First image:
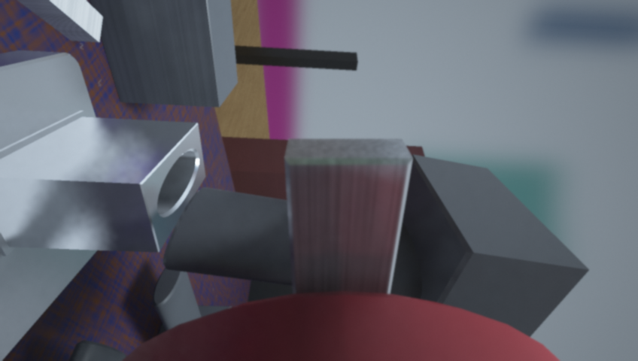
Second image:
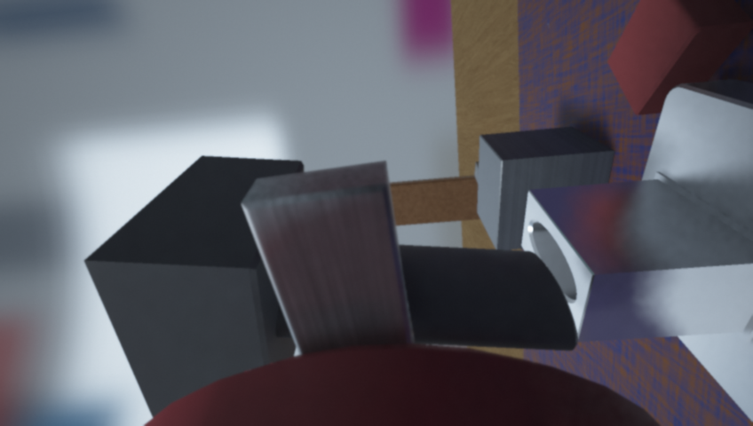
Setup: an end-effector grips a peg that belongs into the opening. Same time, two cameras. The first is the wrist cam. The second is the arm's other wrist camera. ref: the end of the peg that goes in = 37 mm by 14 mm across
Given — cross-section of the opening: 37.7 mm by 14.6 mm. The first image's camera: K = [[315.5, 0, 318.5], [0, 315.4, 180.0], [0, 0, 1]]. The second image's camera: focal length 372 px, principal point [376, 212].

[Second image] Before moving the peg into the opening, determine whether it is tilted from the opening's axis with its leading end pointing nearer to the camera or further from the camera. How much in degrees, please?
Further, 5°
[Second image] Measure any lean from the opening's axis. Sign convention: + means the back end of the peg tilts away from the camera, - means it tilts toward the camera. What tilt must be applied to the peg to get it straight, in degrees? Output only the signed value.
+5
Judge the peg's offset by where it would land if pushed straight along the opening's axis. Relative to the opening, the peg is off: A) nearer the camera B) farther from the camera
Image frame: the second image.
A
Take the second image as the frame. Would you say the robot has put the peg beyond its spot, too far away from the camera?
No
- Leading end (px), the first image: [185, 222]
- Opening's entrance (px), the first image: [181, 179]
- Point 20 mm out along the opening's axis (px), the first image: [236, 181]
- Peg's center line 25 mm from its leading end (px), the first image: [264, 233]
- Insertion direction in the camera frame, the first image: [-1.00, -0.05, -0.03]
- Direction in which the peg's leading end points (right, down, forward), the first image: [-0.98, -0.16, -0.11]
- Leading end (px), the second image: [549, 294]
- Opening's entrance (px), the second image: [549, 257]
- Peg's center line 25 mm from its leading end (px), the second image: [461, 290]
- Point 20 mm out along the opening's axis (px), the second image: [488, 261]
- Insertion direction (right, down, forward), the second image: [1.00, -0.08, -0.05]
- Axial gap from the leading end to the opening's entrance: 8.3 mm
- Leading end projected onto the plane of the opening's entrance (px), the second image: [579, 292]
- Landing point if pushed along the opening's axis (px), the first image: [158, 221]
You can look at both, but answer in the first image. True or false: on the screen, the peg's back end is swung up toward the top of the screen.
False
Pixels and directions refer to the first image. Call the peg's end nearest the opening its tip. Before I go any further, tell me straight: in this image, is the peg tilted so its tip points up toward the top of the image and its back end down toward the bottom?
Yes
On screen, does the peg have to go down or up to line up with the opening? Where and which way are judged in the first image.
Up
